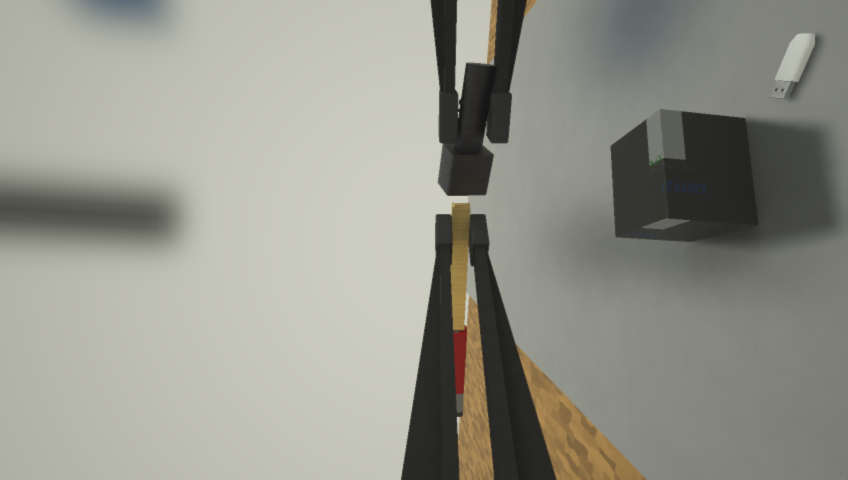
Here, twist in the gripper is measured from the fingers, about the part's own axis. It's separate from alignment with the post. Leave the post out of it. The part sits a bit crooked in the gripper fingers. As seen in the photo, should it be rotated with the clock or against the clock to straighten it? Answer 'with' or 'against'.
with
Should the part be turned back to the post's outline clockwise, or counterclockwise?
clockwise
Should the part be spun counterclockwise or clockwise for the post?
Clockwise
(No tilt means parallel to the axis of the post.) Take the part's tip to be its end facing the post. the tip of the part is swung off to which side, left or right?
left
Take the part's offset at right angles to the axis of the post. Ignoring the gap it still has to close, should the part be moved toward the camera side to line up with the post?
Yes
